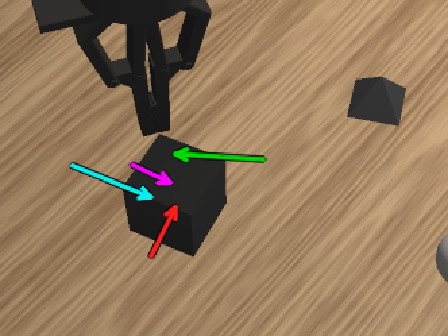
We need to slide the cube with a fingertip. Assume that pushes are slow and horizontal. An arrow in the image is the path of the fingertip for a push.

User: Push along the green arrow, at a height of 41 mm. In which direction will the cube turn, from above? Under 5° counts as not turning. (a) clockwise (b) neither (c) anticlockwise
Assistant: c

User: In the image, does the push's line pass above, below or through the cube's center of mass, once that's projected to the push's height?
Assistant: Above it

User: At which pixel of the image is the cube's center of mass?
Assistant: [176, 195]

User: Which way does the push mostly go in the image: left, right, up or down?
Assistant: left

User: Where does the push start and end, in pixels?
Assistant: From [263, 159] to [175, 154]
